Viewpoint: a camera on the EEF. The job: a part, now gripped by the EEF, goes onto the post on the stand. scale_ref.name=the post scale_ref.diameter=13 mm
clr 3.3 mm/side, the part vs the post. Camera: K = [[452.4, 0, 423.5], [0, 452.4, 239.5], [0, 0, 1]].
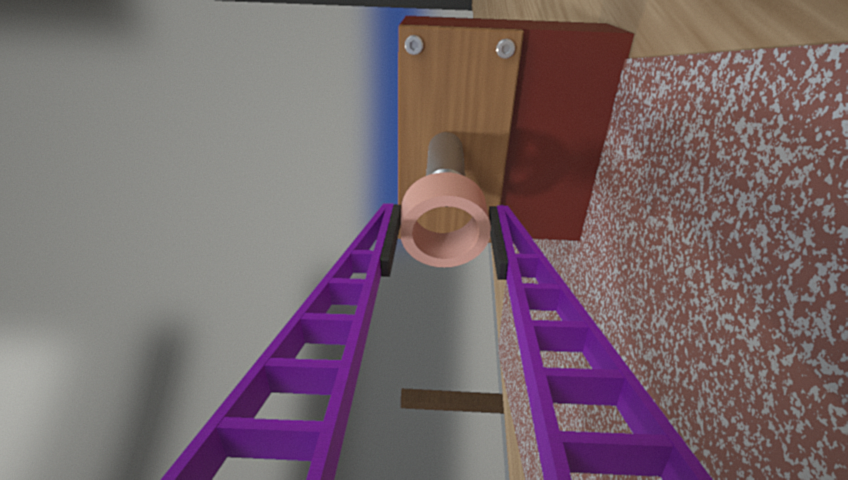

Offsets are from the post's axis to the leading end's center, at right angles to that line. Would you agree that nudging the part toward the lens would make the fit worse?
No
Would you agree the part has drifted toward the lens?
No
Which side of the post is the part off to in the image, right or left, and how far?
Left, 1 mm
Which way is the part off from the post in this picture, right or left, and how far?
Left, 1 mm
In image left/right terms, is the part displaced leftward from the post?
Yes
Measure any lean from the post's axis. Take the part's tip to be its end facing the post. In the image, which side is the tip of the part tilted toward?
Left
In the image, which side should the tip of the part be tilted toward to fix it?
Right
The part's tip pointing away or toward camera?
toward
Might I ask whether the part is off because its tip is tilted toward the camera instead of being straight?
Yes
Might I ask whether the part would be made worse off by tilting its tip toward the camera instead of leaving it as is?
Yes
